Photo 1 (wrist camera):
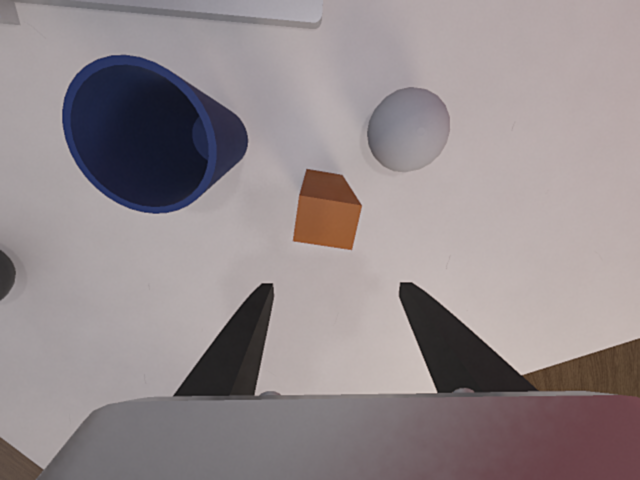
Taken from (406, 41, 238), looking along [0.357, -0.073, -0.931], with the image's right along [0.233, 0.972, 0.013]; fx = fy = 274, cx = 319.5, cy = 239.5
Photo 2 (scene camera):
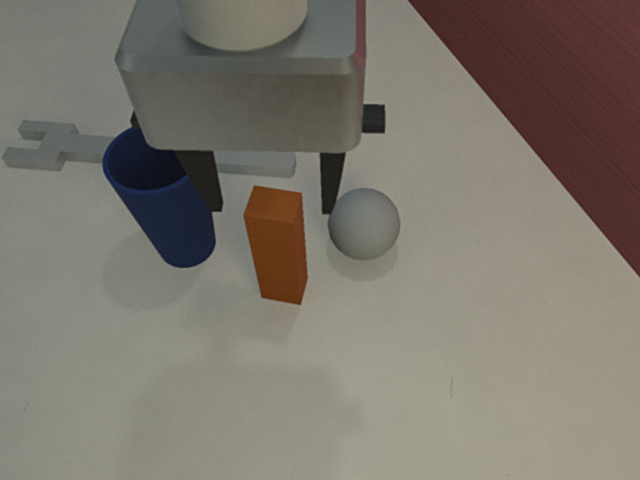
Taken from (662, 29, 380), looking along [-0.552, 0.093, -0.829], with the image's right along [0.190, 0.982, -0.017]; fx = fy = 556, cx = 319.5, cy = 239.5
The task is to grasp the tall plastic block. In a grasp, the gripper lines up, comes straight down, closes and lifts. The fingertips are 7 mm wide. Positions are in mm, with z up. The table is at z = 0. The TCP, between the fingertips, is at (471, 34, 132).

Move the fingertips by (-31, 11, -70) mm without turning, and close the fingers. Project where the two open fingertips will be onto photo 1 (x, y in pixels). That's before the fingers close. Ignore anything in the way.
(292, 186) and (379, 186)

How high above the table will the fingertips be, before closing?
62 mm

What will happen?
It's held firmly, and lifts cleanly.

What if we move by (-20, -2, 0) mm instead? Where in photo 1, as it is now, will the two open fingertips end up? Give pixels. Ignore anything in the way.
(256, 251) and (388, 250)

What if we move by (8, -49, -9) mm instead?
(187, 313) and (299, 312)

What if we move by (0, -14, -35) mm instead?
(259, 261) and (357, 260)

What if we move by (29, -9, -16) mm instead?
(278, 321) and (382, 320)
